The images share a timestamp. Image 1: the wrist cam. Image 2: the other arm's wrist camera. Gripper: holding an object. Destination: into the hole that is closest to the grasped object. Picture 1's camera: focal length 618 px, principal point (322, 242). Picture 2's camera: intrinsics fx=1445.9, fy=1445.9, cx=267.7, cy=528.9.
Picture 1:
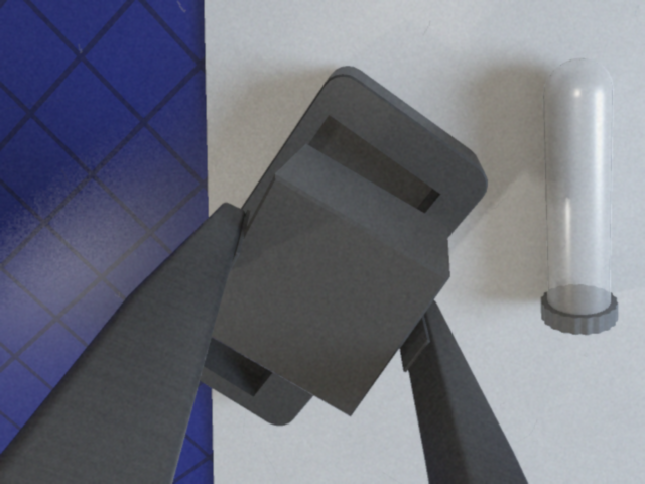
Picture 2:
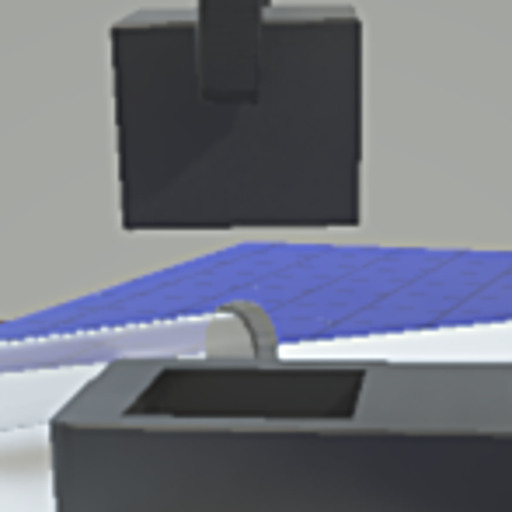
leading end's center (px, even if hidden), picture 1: (337, 249)
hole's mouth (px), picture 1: (346, 207)
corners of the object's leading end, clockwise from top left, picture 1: (307, 147), (443, 226), (364, 342), (240, 270)
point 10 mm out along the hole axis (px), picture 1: (343, 217)
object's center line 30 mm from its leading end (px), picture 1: (320, 290)
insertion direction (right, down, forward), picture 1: [0.11, -0.38, 0.92]
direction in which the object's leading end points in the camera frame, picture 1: [0.17, -0.33, 0.93]
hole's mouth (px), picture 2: (251, 391)
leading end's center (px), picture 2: (245, 207)
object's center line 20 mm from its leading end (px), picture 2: (242, 108)
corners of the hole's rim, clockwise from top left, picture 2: (164, 366), (366, 369), (352, 420), (120, 416)
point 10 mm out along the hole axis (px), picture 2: (250, 346)
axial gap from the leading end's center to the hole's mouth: 39.2 mm
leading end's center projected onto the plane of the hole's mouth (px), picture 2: (248, 391)
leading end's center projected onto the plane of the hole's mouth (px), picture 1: (346, 206)

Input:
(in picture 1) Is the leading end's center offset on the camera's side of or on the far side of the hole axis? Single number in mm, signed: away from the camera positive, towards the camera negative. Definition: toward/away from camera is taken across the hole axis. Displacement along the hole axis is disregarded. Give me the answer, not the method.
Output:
-0.5

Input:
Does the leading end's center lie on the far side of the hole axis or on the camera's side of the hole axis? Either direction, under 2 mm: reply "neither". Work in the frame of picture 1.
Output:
neither

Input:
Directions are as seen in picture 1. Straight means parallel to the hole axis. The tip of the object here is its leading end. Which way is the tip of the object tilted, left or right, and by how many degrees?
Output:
Right, 4 degrees

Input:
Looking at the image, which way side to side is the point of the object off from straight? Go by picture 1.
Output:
Right

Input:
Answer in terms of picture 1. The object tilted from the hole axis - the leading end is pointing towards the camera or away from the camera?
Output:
away

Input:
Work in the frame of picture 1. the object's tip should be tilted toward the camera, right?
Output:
yes

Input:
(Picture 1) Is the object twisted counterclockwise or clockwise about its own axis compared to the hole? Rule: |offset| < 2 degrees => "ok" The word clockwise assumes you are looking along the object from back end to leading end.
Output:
counterclockwise

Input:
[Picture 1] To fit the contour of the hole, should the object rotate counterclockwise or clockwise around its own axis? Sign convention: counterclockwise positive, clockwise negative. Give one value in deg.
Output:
-6
